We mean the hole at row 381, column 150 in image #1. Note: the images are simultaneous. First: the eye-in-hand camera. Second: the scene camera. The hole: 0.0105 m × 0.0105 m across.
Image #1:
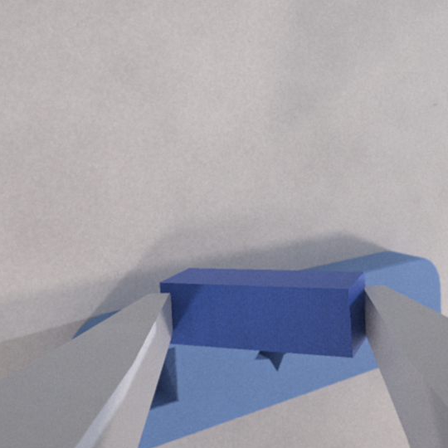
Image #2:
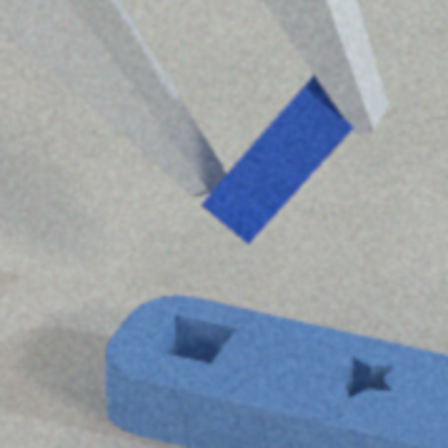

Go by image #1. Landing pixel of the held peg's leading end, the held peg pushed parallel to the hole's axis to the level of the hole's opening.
(144, 287)
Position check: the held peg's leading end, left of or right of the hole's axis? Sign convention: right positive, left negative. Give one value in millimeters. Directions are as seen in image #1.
-1.1
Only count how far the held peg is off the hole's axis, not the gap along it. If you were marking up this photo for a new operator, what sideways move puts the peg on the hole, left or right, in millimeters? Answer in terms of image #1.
Right, 1.1 mm
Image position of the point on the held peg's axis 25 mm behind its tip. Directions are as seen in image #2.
(320, 115)
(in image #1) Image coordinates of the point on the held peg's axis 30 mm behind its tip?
(353, 312)
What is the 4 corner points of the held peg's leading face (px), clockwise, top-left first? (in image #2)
(224, 175), (271, 214), (248, 245), (200, 205)
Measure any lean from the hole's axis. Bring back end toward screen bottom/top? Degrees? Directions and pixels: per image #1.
Toward screen bottom, 4°
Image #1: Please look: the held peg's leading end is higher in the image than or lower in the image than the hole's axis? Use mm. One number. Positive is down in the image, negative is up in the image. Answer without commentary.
-17.8
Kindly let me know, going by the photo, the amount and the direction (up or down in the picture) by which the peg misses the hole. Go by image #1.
Up, 17.8 mm
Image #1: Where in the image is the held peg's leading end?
(177, 304)
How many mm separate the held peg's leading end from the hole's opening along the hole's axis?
13.3 mm
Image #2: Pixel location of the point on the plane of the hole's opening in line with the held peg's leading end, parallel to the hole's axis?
(236, 279)
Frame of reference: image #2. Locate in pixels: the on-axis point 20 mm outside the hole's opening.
(191, 232)
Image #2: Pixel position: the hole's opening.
(192, 338)
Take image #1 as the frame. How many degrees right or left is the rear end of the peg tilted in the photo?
34° right.
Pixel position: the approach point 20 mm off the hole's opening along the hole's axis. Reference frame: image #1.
(202, 422)
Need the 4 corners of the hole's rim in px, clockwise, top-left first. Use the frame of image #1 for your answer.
(122, 361), (174, 347), (177, 400), (126, 417)
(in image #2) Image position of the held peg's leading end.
(236, 210)
